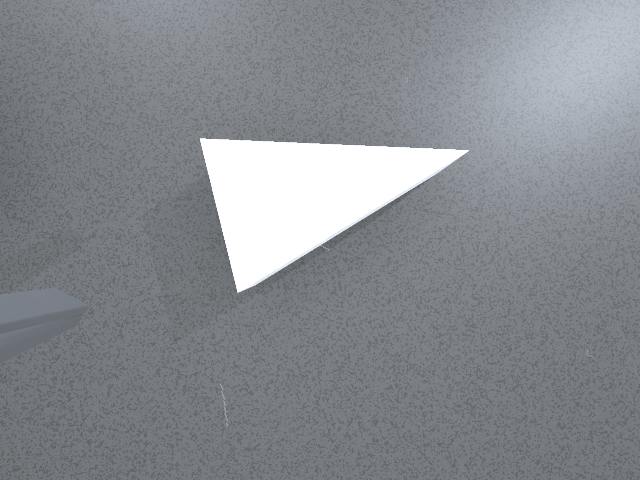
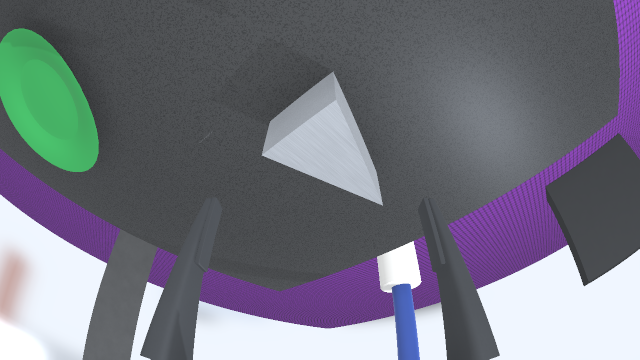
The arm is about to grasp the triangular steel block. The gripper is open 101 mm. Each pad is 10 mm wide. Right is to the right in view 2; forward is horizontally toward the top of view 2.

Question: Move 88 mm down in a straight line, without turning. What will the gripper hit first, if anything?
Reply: Nothing
